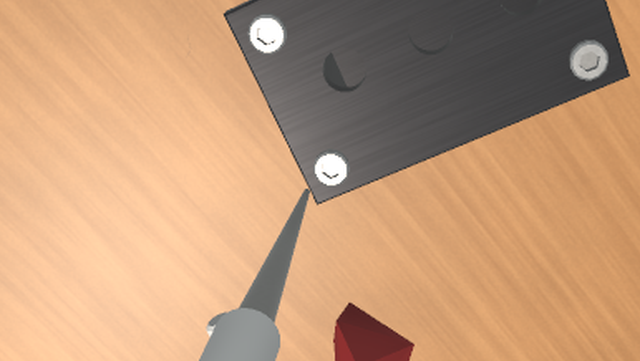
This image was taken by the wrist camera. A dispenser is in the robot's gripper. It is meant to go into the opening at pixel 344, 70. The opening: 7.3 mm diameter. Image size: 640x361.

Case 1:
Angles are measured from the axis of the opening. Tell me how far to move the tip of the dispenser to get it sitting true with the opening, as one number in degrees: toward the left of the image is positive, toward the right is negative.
2°
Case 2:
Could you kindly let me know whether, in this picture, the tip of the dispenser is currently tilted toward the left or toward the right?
The tip is tilted toward the right.
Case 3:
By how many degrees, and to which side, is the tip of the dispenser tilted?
2° to the right
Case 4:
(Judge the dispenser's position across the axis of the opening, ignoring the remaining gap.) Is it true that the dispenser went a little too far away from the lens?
Yes
